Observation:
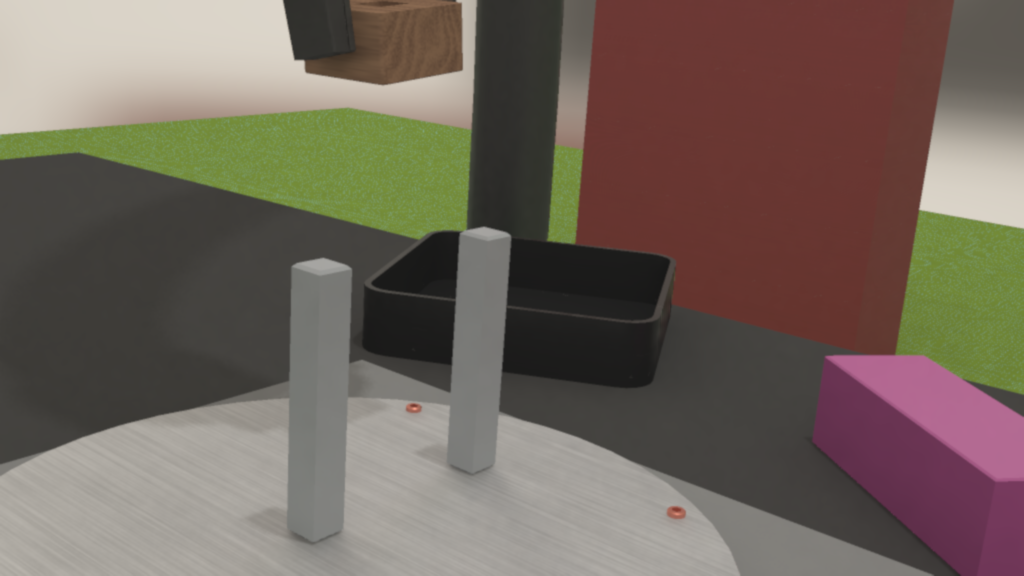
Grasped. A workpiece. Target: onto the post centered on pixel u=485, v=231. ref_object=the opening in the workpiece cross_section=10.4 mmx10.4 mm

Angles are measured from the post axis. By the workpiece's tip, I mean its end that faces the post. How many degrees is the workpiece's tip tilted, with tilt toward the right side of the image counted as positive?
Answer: 4°
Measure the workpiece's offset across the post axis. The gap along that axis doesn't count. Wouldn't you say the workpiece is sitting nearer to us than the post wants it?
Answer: No
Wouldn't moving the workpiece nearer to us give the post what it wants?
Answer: Yes
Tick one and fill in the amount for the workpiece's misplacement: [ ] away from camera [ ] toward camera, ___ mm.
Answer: Away from camera, 25.2 mm
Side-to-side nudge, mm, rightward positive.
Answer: 28.6 mm
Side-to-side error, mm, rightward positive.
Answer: -28.6 mm
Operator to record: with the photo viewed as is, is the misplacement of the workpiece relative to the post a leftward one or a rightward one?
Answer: Leftward
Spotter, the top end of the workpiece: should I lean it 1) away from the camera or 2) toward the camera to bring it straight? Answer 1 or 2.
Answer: 1
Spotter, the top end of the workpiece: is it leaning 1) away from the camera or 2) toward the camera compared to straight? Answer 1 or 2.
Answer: 2
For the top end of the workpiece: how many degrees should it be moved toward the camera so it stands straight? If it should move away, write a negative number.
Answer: -4°
